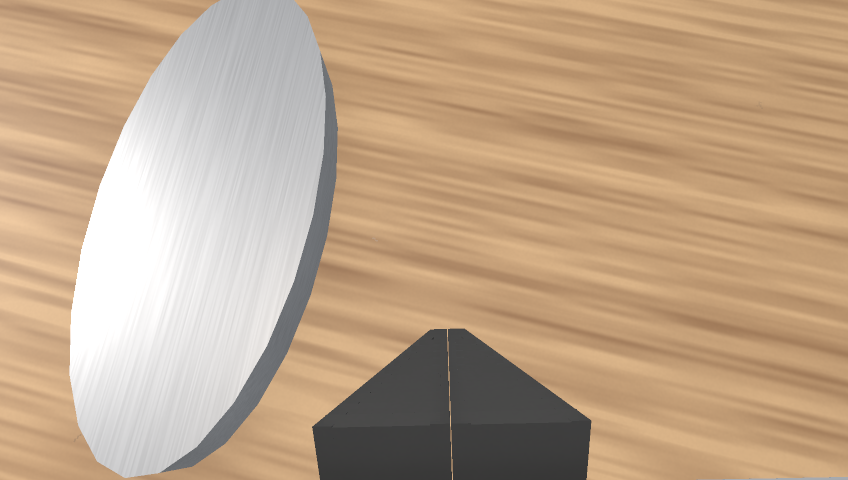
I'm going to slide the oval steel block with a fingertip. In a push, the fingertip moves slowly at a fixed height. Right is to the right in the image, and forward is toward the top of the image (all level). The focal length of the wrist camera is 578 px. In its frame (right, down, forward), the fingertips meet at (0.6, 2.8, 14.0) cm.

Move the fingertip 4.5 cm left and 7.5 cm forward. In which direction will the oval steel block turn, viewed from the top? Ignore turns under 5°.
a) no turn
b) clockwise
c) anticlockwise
c

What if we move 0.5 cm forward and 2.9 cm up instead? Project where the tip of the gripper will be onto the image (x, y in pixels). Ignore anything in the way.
(447, 314)

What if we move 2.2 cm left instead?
(359, 354)
